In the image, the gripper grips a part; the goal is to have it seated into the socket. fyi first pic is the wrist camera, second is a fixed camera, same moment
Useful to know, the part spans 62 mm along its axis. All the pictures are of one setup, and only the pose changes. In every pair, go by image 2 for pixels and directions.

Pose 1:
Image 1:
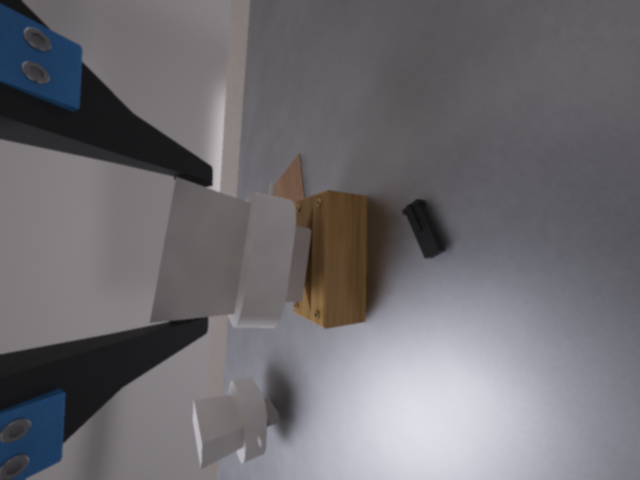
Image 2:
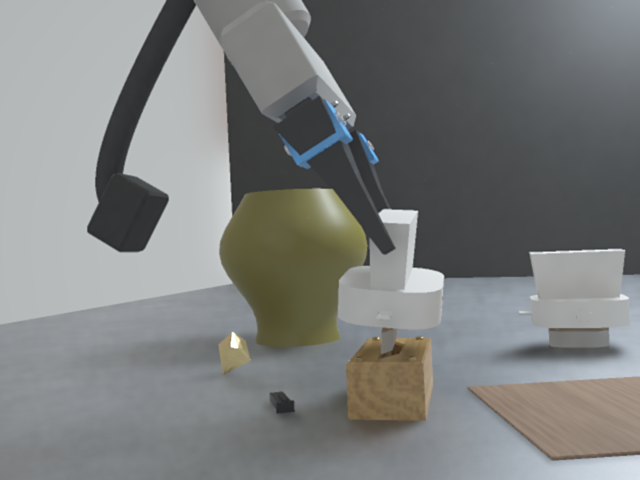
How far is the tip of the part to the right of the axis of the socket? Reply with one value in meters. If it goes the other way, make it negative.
-0.001
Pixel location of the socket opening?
(393, 348)

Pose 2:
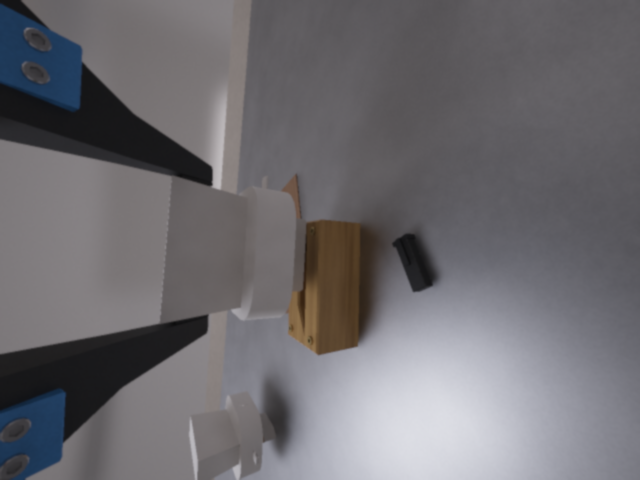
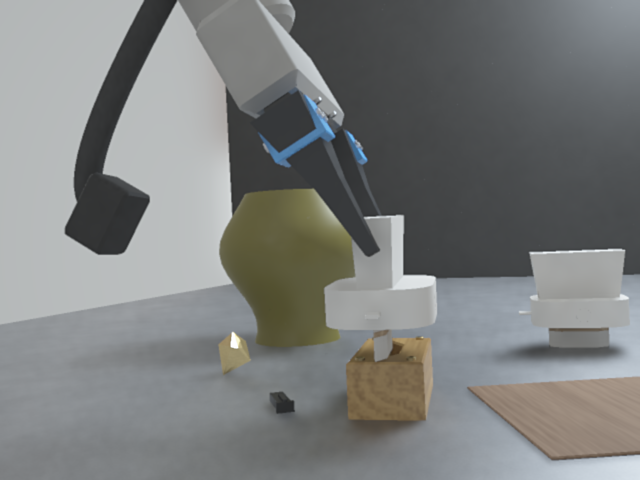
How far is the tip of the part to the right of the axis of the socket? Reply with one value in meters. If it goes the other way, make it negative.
-0.004
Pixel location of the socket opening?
(393, 348)

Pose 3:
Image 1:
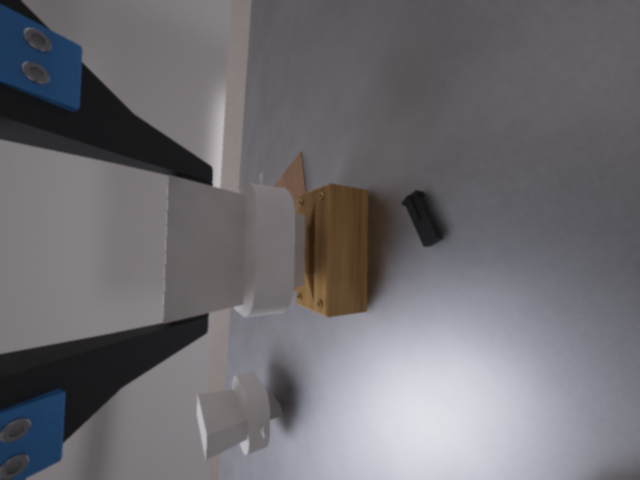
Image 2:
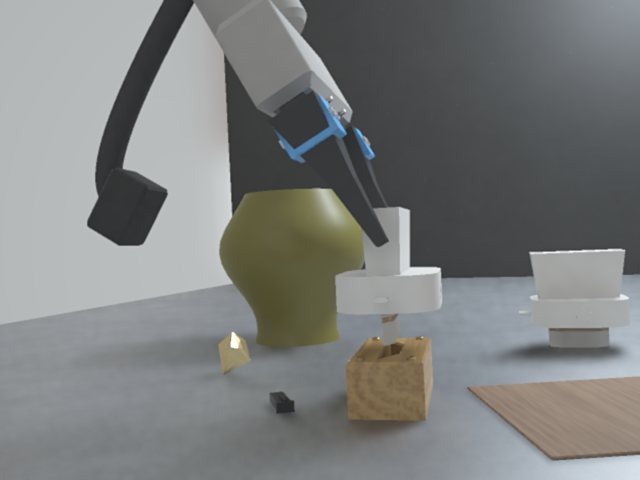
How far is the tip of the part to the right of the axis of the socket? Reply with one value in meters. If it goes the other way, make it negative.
0.000
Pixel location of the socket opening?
(393, 348)

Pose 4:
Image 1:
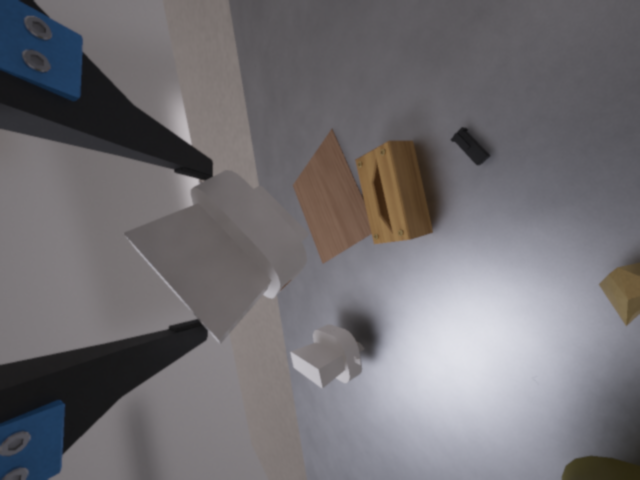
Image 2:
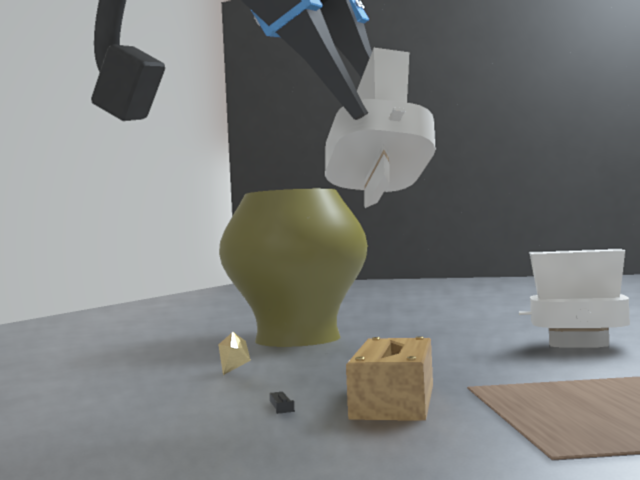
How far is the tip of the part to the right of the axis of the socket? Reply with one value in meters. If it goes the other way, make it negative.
-0.003
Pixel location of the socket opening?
(393, 348)
